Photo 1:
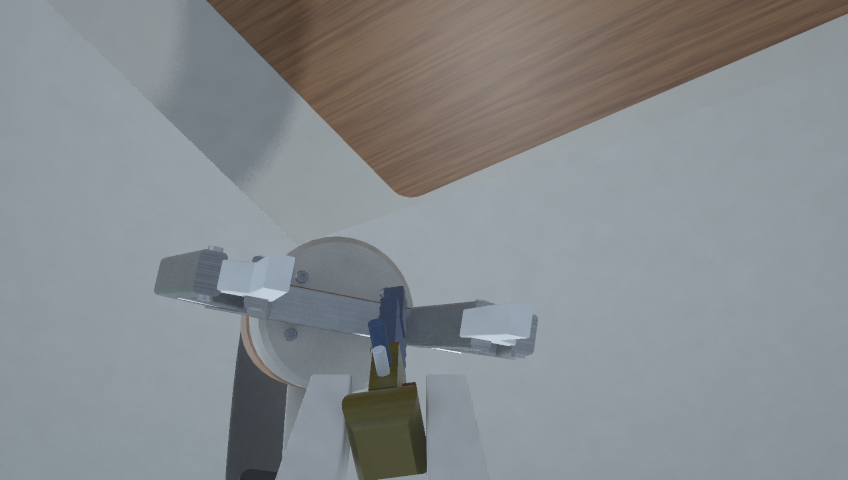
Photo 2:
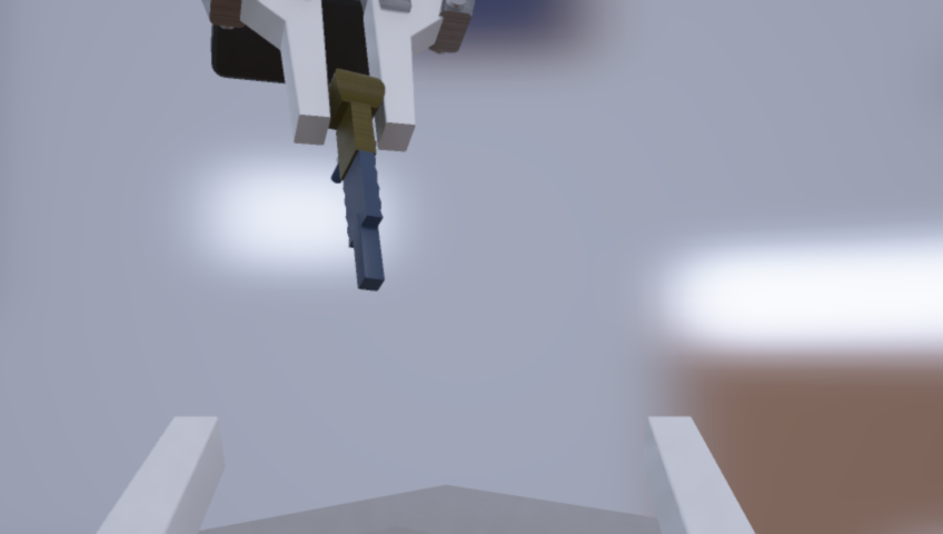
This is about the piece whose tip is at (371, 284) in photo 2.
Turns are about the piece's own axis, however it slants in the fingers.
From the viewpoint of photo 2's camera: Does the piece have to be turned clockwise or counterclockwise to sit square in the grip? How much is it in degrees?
counterclockwise, 9°
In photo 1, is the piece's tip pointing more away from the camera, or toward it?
away
